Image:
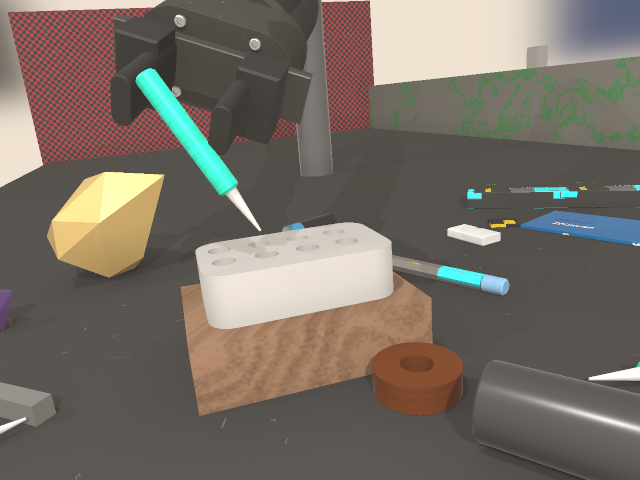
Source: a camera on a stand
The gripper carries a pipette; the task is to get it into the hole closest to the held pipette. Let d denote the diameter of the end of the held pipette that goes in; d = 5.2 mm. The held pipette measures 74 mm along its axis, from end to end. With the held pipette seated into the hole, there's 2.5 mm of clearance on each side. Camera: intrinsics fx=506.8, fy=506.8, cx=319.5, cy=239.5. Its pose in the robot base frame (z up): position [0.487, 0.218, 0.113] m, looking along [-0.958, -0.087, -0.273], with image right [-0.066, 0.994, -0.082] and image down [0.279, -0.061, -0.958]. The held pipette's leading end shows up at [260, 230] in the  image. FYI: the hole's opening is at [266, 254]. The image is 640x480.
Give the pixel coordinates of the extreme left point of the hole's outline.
[254, 255]
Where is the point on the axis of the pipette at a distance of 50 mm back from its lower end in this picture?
[183, 127]
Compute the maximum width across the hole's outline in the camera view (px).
24 px
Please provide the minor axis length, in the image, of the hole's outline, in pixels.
7 px
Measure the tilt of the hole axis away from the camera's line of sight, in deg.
73°
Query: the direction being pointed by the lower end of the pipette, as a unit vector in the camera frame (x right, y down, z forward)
[0.58, 0.80, 0.18]
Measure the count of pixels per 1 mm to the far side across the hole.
0.7
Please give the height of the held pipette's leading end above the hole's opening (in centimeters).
1.20 cm
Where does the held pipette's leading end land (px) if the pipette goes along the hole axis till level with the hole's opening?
[263, 258]
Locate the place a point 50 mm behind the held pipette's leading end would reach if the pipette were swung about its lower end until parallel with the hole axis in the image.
[245, 103]
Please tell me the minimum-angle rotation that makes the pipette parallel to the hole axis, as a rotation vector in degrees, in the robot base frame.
[-31, 1, 0]
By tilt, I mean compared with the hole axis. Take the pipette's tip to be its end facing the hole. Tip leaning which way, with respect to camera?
Toward the camera.
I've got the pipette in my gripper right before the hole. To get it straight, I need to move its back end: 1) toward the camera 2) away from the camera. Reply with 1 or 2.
1
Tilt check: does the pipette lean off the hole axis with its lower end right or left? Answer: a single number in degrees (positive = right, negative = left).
30
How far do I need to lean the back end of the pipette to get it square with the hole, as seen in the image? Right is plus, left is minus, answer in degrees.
30°
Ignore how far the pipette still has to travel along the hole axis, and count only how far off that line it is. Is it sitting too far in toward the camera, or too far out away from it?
Too far in toward the camera
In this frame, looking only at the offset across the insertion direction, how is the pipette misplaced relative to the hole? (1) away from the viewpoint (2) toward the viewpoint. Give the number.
2
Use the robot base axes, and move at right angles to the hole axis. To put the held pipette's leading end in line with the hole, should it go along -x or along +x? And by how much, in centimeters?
-x, 0.52 cm
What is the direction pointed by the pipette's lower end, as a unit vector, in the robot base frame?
[0.01, 0.51, -0.86]
